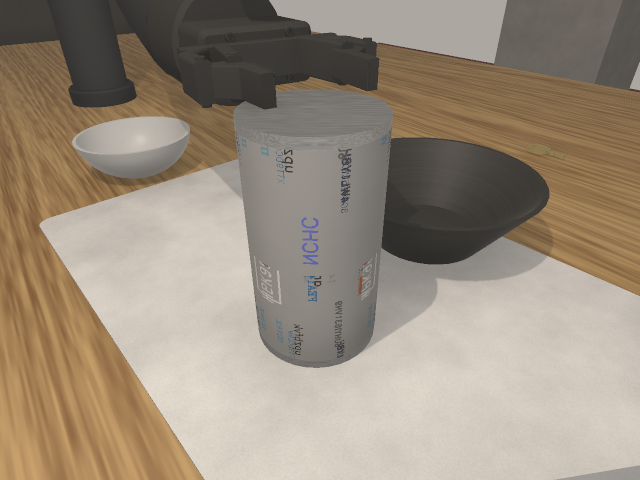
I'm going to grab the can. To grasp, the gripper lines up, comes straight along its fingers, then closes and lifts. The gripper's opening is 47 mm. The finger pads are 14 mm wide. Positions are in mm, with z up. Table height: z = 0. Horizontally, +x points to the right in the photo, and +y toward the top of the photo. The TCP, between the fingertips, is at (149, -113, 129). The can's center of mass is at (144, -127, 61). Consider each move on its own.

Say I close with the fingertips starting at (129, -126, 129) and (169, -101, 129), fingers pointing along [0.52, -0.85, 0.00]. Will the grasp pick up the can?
No.

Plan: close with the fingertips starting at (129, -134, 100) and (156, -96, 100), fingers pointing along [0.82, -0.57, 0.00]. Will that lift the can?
No.

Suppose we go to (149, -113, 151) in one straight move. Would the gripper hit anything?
No

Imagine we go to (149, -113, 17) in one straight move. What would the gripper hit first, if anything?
The can
